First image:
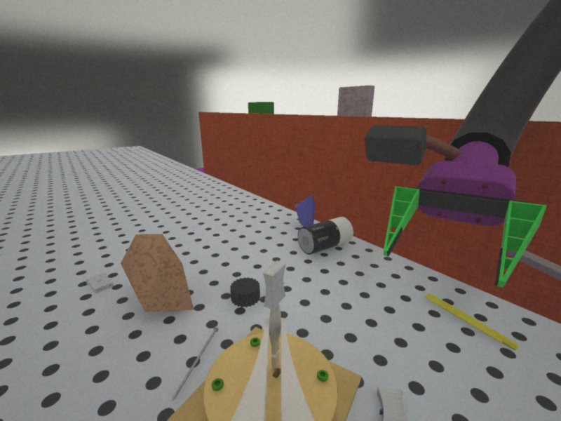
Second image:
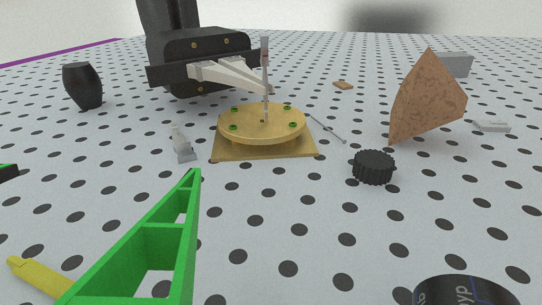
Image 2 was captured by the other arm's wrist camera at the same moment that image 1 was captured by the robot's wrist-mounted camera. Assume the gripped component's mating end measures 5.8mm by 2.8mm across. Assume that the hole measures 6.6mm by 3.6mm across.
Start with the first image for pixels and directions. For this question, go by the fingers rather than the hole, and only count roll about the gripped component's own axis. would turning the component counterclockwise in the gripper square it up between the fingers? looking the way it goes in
yes
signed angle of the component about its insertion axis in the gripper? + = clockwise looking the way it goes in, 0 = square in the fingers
+30°
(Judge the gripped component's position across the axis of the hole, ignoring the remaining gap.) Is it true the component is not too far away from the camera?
No
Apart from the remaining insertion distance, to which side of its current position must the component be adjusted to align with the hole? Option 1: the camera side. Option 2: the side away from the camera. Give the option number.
1
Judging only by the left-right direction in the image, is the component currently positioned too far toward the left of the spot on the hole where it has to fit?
Yes
